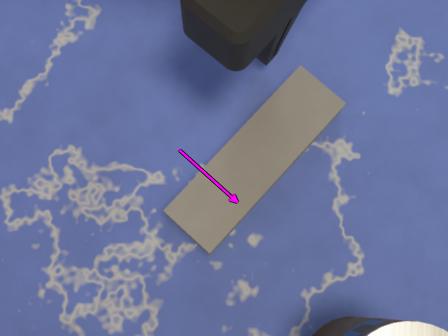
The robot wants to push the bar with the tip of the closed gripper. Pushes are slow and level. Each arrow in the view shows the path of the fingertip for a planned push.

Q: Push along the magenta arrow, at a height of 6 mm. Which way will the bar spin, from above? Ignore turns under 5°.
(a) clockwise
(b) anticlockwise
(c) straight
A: b
